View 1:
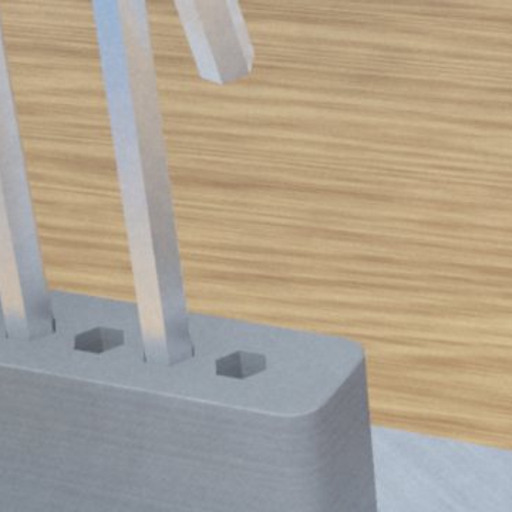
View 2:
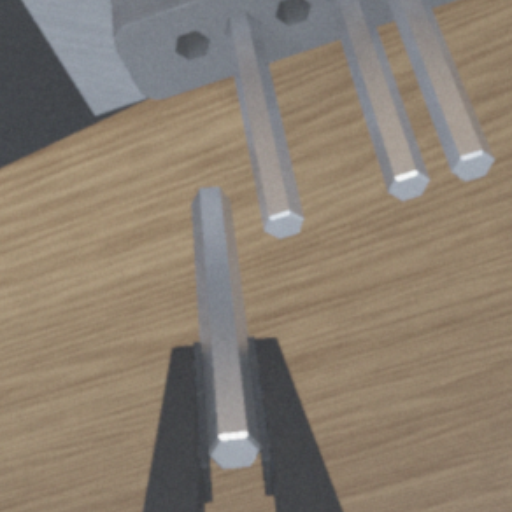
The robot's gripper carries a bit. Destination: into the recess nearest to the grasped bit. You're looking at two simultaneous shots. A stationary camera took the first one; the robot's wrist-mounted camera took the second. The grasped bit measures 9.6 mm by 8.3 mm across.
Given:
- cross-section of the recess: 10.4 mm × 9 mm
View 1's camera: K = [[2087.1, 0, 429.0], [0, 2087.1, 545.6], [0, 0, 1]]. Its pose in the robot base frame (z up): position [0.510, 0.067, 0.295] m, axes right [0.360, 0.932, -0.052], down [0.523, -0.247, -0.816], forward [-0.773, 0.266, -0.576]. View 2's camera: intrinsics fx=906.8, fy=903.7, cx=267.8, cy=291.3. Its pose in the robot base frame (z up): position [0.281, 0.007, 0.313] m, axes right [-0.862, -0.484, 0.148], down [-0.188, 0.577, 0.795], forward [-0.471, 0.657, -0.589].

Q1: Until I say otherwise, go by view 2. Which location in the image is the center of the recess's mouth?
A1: [192, 45]

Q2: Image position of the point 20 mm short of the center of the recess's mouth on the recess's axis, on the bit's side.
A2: [200, 93]

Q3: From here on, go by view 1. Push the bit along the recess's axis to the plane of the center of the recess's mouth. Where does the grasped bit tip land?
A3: [261, 357]

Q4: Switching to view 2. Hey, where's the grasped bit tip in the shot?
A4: [210, 200]

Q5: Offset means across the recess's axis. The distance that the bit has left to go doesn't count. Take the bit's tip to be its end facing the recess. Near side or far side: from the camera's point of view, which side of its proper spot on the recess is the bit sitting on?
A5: Far side

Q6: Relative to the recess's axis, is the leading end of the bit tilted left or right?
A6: right

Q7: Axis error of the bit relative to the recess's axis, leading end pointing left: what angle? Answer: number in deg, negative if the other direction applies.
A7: -1.6

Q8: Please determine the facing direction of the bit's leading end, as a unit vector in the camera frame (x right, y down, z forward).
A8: [-0.10, -0.59, 0.80]

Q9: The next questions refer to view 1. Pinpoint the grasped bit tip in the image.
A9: [229, 68]

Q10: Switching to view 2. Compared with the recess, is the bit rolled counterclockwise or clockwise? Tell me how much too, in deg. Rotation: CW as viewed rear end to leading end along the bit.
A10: clockwise, 16.3°

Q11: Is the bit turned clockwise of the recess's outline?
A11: Yes.

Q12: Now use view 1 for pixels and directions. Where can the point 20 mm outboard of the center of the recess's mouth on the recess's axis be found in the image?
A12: [228, 264]

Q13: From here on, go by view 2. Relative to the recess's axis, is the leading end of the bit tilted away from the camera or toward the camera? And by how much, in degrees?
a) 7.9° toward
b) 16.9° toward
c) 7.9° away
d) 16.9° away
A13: d

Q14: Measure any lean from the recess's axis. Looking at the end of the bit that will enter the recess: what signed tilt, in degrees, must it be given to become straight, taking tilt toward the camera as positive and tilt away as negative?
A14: 16.9°

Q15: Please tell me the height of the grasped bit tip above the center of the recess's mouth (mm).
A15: 54.5 mm

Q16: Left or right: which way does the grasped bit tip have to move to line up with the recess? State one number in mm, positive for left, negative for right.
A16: -1.5

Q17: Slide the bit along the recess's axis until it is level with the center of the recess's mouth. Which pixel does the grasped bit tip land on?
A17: [189, 57]

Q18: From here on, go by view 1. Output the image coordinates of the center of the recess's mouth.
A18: [240, 364]

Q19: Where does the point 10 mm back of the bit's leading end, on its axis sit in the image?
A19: [212, 18]
